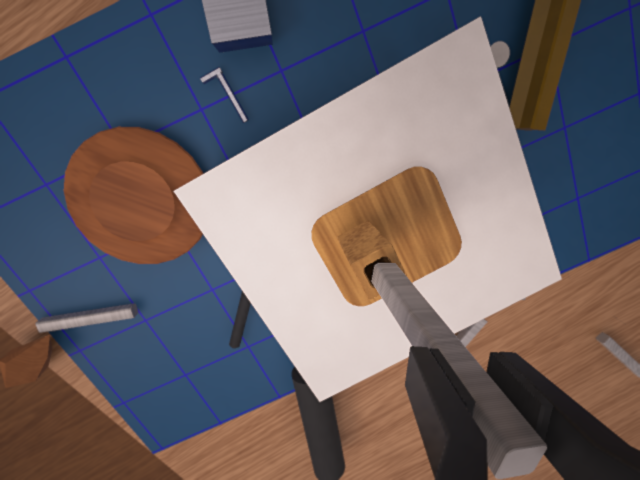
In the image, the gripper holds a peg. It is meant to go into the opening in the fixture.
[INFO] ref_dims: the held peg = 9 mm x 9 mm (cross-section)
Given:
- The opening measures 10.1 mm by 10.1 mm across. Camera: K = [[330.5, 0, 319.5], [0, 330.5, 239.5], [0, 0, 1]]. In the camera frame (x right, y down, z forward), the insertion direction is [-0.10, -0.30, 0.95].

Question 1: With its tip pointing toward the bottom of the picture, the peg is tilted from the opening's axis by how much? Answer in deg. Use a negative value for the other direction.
-8

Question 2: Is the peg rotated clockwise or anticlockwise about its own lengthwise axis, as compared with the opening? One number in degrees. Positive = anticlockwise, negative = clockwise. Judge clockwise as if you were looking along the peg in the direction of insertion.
-33
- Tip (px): (384, 273)
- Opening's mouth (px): (380, 272)
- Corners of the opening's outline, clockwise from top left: (362, 268), (386, 255), (397, 277), (373, 289)
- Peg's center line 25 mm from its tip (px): (414, 315)
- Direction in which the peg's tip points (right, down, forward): [-0.20, -0.42, 0.88]
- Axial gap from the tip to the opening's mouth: 2.1 mm
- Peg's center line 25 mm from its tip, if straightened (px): (407, 306)
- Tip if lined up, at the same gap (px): (381, 274)
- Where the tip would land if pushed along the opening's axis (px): (382, 271)
